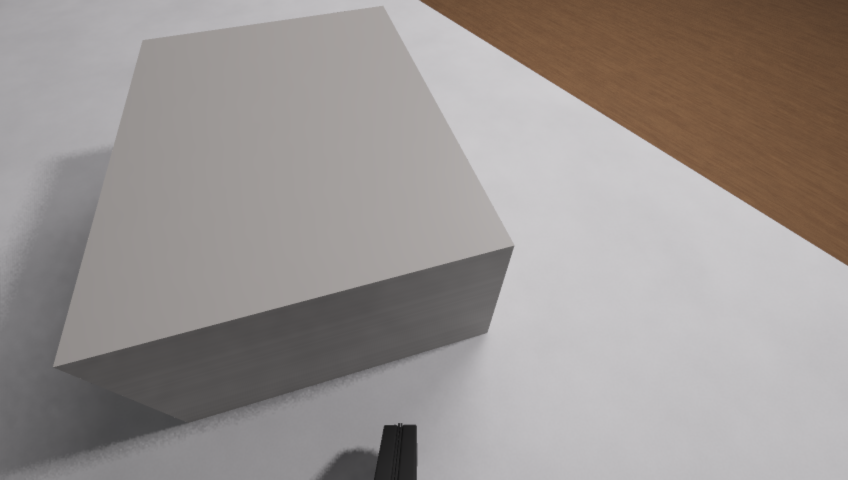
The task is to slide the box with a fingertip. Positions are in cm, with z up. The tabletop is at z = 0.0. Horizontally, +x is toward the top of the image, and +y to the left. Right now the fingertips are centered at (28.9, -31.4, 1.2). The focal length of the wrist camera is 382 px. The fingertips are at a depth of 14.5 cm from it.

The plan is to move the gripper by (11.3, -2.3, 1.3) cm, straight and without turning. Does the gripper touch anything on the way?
Yes.

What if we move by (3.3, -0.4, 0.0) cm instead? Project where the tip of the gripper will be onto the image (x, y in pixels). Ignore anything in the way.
(413, 353)
